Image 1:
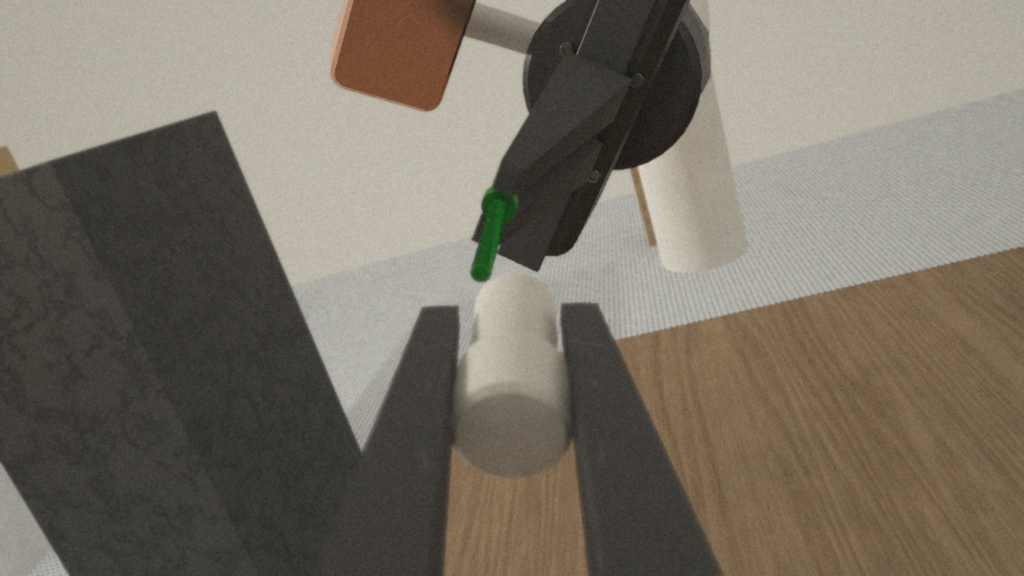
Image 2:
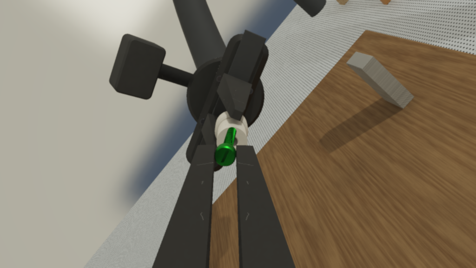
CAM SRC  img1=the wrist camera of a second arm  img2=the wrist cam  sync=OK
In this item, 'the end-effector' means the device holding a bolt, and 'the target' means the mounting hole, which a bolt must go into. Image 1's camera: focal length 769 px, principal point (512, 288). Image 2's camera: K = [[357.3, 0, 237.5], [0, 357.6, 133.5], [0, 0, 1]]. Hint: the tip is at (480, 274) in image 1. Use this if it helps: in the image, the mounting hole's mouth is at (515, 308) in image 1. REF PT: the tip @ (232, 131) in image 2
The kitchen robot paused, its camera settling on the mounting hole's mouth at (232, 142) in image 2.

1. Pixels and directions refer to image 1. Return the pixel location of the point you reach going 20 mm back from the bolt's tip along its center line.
(494, 222)
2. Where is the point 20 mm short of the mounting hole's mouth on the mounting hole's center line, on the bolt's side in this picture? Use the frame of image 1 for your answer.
(517, 256)
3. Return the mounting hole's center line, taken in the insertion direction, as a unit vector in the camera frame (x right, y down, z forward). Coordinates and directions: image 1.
[-0.02, 0.49, -0.87]
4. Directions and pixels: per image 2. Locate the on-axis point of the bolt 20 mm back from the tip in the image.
(227, 146)
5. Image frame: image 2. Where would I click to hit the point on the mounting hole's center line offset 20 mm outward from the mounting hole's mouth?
(232, 155)
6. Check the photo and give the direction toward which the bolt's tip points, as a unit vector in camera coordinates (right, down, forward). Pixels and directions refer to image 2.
[0.07, -0.30, 0.95]
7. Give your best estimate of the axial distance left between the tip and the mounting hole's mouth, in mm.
8
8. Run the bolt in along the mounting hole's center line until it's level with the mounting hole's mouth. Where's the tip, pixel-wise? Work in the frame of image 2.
(231, 127)
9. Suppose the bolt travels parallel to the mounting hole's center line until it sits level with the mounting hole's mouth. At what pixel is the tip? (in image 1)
(477, 295)
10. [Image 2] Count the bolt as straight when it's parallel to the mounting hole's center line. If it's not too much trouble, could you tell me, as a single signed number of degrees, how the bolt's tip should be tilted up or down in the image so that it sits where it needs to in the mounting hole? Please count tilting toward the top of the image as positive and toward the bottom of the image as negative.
-3°
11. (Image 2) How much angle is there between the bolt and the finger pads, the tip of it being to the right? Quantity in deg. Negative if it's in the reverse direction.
+6
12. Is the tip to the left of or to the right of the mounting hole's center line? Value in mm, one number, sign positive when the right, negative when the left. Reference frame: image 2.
0
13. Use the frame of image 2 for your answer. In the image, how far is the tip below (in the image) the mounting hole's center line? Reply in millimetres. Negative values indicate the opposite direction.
-7
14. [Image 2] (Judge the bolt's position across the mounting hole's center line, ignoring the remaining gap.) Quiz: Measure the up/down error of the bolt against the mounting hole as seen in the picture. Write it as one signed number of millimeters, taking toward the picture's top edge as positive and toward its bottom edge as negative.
+7 mm
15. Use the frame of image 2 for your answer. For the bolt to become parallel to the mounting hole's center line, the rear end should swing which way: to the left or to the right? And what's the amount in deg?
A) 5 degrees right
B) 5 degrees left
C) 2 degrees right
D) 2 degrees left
A
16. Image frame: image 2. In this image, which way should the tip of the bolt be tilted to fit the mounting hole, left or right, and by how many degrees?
Left, 5 degrees
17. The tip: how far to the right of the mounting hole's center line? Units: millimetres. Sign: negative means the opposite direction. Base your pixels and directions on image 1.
-7
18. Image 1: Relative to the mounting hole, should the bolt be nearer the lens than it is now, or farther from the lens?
Farther
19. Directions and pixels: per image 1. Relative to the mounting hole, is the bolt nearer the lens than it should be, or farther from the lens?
Nearer
